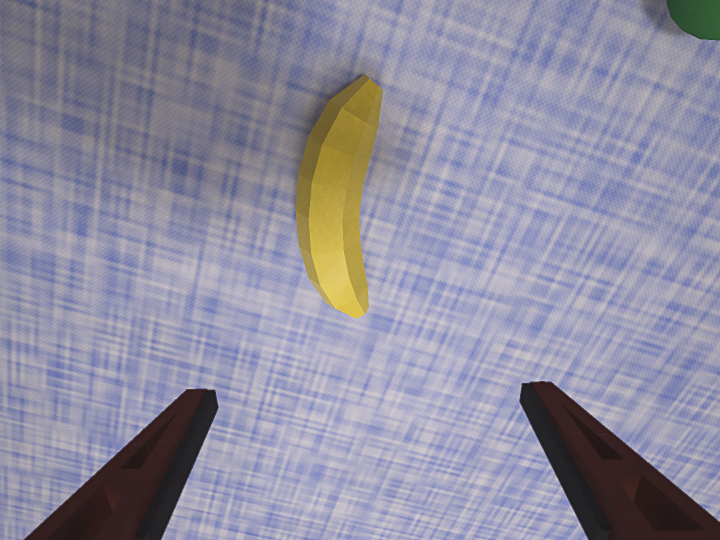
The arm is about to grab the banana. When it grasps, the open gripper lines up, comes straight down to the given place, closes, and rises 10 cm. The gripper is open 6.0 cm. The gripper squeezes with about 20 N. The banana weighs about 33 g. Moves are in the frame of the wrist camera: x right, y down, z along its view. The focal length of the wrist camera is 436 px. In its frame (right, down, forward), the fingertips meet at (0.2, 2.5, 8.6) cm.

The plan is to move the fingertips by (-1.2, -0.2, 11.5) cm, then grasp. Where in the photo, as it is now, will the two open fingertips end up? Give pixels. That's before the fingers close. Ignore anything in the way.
(272, 321) and (402, 318)

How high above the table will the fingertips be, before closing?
1.1 cm

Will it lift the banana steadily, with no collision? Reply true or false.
false
